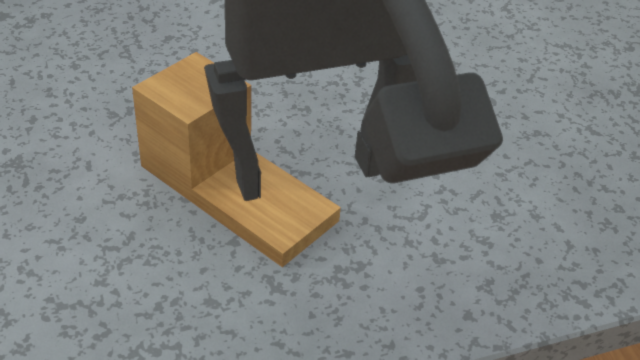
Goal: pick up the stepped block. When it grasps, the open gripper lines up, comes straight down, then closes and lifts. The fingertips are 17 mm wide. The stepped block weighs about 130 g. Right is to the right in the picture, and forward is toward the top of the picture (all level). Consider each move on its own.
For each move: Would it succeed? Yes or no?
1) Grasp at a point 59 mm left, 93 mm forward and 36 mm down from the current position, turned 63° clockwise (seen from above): Yes
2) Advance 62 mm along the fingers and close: No
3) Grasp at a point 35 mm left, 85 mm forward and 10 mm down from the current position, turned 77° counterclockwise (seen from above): No
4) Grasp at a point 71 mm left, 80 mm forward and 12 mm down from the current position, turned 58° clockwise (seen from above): Yes
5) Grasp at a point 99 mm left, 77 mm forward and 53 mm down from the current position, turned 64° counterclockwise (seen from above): No
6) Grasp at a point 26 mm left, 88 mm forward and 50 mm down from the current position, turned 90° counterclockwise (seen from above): No
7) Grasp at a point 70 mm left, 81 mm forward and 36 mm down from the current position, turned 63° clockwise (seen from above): Yes
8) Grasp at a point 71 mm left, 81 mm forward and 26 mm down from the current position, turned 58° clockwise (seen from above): Yes
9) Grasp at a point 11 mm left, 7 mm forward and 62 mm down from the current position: No
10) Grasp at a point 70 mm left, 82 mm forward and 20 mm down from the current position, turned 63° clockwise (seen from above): Yes
